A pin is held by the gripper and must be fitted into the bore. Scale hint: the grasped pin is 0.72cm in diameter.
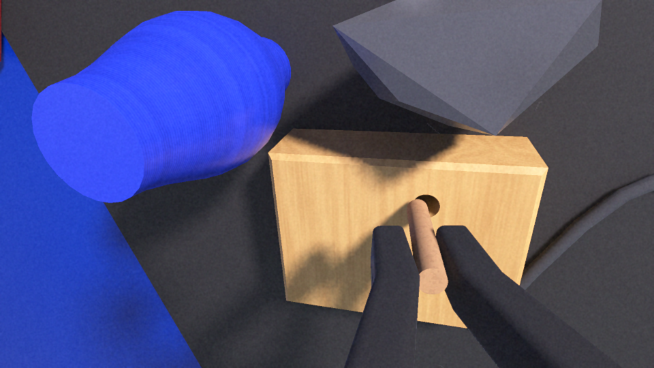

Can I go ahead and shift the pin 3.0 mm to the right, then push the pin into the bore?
No. Tilt the pin's tail end 6° to the left and 7° away from the viewer, pivoting on its leading end. Then make that move, and push it straight in.
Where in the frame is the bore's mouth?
(425, 206)
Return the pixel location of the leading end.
(417, 208)
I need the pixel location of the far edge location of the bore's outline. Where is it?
(425, 217)
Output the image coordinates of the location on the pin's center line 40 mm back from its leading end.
(429, 271)
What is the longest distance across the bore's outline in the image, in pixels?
28 px
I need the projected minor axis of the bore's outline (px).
23 px
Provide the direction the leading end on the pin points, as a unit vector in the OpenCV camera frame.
[0.15, -0.32, 0.93]
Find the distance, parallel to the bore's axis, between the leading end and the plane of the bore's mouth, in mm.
2.3 mm
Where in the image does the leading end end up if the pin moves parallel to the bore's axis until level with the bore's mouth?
(417, 205)
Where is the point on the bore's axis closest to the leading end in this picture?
(425, 209)
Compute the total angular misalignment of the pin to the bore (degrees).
10°
